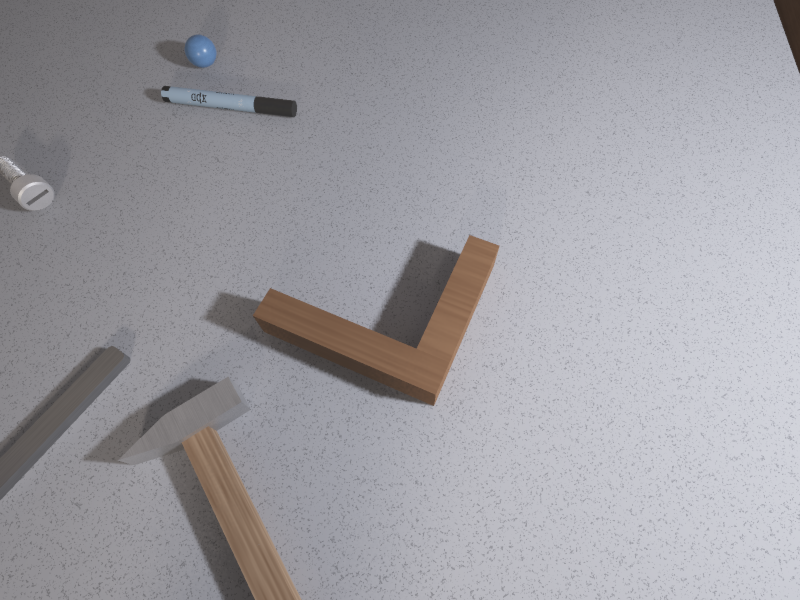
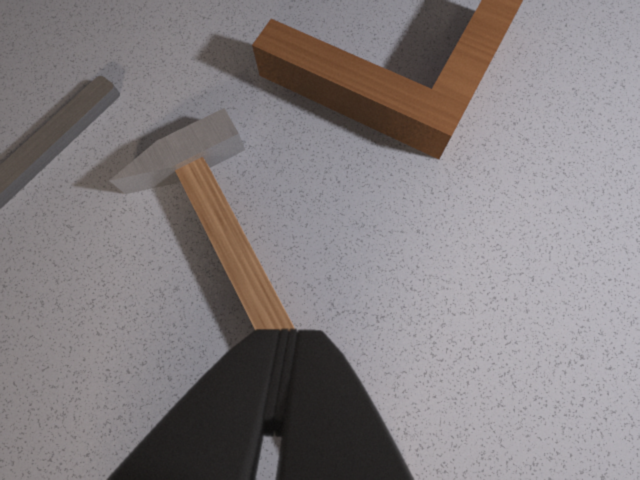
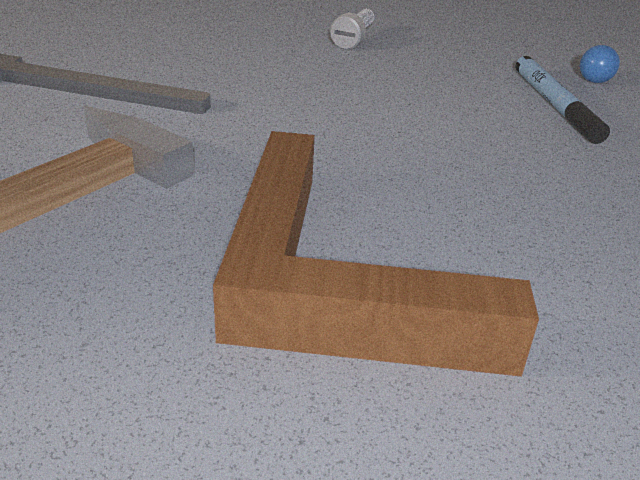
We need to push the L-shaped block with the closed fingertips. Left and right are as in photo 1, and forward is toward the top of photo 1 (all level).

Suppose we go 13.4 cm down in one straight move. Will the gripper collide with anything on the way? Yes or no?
No
